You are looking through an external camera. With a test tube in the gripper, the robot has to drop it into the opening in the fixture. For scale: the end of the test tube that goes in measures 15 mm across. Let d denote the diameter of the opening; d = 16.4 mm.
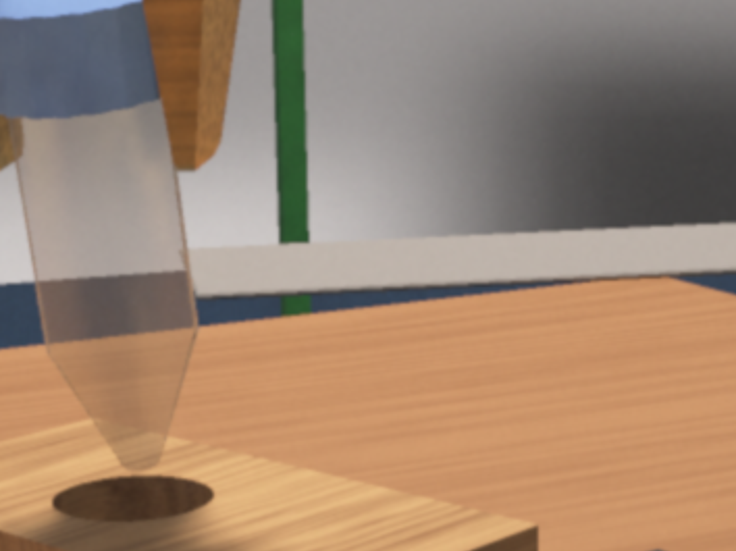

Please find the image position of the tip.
(141,462)
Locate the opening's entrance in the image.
(133,497)
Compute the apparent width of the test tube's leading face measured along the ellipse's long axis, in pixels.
37
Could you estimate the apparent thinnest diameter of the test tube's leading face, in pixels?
15
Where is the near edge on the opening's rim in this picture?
(134,521)
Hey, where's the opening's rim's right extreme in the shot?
(214,493)
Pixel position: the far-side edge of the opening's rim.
(132,475)
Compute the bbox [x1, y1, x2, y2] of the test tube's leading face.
[122, 455, 159, 470]
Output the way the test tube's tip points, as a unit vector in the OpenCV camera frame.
[0.10, 0.91, 0.40]
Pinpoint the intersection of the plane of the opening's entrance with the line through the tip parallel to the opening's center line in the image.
(142,494)
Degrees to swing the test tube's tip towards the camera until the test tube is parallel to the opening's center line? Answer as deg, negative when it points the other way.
9
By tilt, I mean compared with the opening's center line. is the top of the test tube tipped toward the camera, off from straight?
yes
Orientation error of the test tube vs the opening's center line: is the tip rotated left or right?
Right
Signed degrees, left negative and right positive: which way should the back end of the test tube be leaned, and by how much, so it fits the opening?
+5°
